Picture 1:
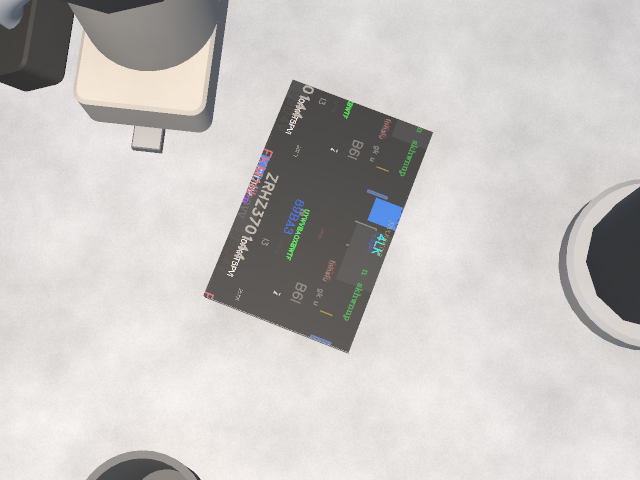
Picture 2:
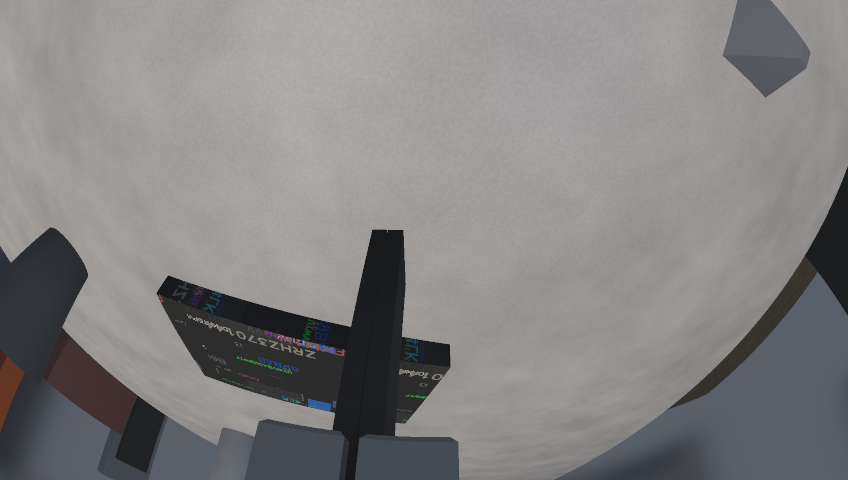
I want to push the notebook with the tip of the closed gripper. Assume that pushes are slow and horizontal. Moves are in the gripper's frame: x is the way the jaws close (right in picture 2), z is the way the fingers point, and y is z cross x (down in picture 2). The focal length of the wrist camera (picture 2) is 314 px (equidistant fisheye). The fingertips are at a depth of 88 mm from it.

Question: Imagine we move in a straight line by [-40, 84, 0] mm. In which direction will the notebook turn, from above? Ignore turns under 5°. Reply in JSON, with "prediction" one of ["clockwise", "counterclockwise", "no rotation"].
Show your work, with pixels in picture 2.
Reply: The push goes from [390, 256] to [323, 376].
In picture 2, it goes mostly down.
The center of mass is at [297, 369].
The push's line passes right of the center of mass.
Pushing down, right of the center of mass, turns it clockwise.
Answer: {"prediction": "clockwise"}
